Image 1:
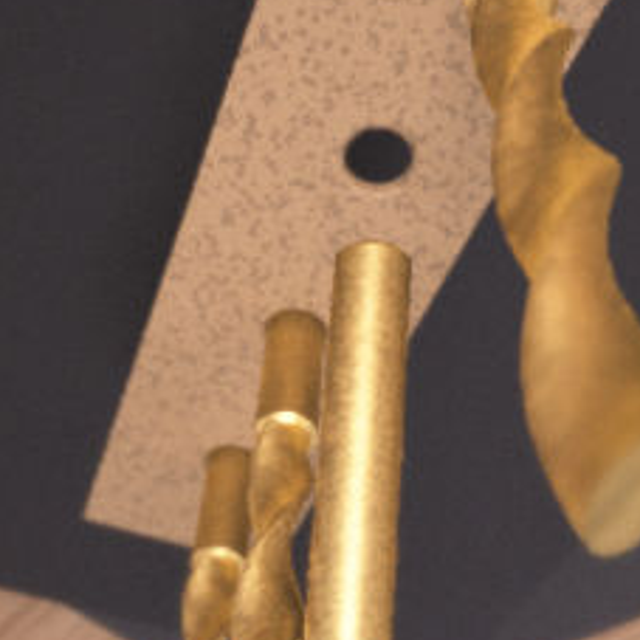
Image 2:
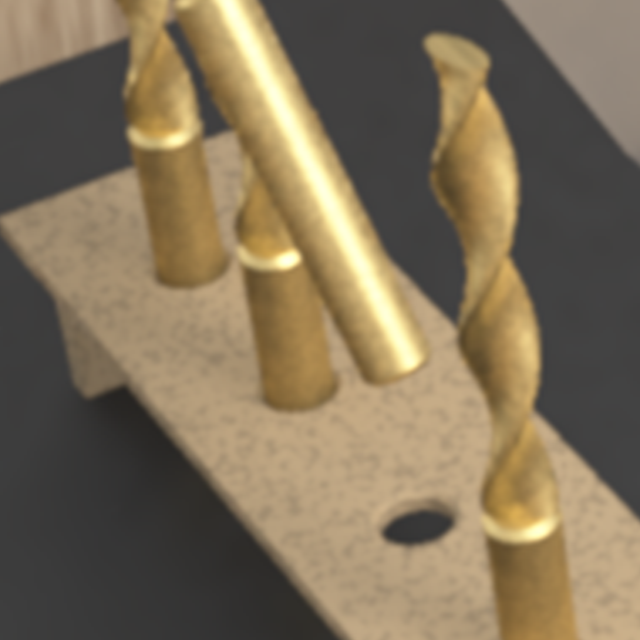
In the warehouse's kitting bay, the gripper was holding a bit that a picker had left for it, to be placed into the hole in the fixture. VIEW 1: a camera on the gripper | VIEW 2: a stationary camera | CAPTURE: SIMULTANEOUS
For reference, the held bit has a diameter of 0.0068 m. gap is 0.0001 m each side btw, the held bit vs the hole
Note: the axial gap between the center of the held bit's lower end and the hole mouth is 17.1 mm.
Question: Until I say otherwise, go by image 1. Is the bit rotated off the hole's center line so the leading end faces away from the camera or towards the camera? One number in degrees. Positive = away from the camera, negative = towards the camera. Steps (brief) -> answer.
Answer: If it were straight, the bit would be seen about 34° from end-on
It's seen about 62° from end-on
Its back end leans 62 - 34 = 28° away from the camera, so its leading end points towards the camera
=> -28

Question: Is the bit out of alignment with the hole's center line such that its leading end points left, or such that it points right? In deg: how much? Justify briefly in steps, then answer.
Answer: Leading end at (373,255)
30 mm back along its center line: (350,597)
If it were straight, that would be at (371,515)
The difference has a component of 22.4 px left
At about 13.8 px/mm, that's 22.4 / 13.8 = 1.6 mm
Its back end leans asin(1.6 / 30) = 3° that way, so its leading end points right
=> 3 deg right

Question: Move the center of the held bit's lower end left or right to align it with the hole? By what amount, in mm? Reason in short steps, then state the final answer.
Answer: Leading end at (373,255), hole at (378,163)
Gap along the axis ≈ 17.1 mm
Pushed straight in, it lands at (374,156)
Its miss has a component of 3.8 px left
Scale that way ≈ 10.0 px/mm
Offset = 3.8 / 10.0 = 0.4 mm
=> 0.4 mm right

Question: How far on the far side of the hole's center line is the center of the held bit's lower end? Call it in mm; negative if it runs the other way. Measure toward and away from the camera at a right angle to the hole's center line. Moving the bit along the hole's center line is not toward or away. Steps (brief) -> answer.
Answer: Image 1: leading end at (373,255), hole at (378,163)
Image 2: leading end at (400,371), hole at (415,517)
Let g be the gap along the axis, d the offset away from image 1's camera, and s the offset to the right in image 1
s ≈ -0.4 mm
In image 1 it looks 7.7 mm out along the axis: 0.49 g + 0.87 d = 7.7
In image 2 it looks 13.1 mm out along the axis: 0.77 g + 0.45 d - 0.45 s = 13.1
Solving: g = 17.3 mm, d = -0.9 mm
=> -0.9
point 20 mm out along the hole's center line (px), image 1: (377,281)
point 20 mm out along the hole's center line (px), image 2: (388,346)
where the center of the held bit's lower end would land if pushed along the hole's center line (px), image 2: (424,518)

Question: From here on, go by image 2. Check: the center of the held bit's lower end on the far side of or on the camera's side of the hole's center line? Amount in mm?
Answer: 0.2 mm to the camera's side
